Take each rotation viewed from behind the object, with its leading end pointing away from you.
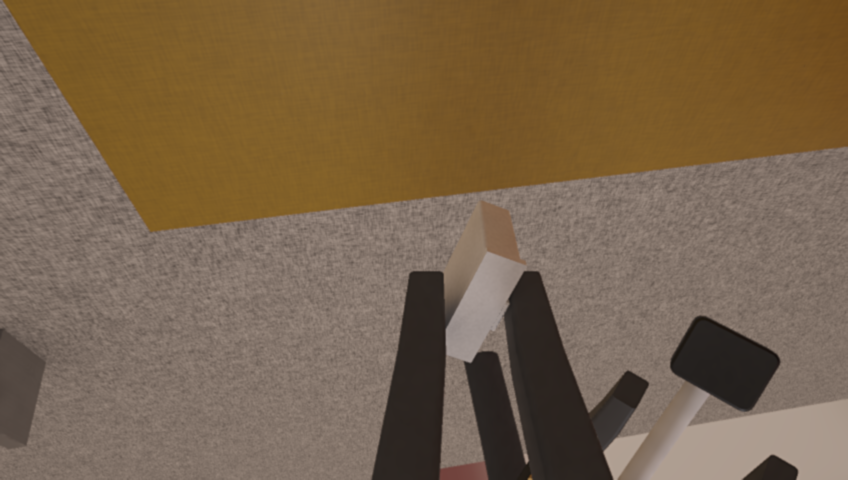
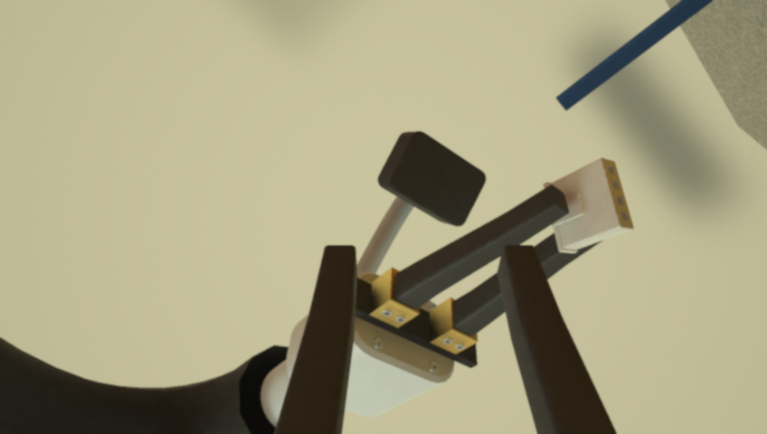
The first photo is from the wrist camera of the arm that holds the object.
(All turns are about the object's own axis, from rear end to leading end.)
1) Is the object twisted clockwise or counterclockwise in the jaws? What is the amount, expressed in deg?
22° clockwise
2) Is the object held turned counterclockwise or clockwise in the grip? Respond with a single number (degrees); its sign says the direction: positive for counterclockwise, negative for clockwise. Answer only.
-22
